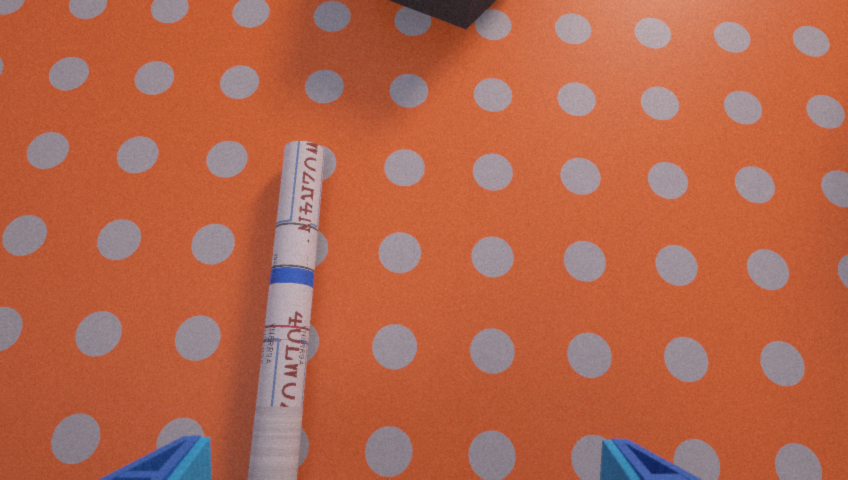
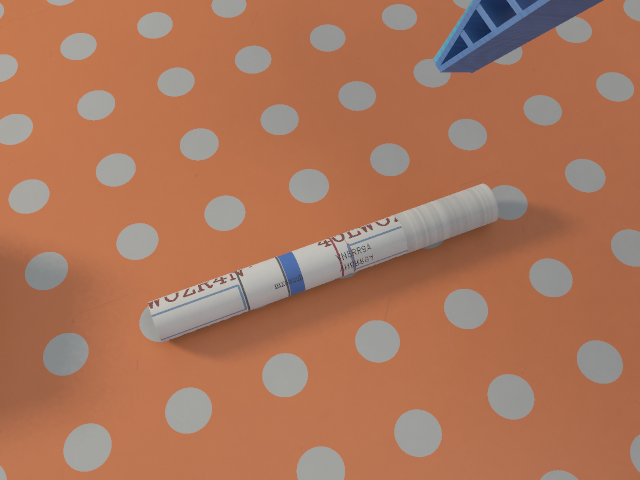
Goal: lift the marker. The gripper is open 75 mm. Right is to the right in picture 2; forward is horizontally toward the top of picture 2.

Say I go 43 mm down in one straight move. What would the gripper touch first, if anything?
Nothing
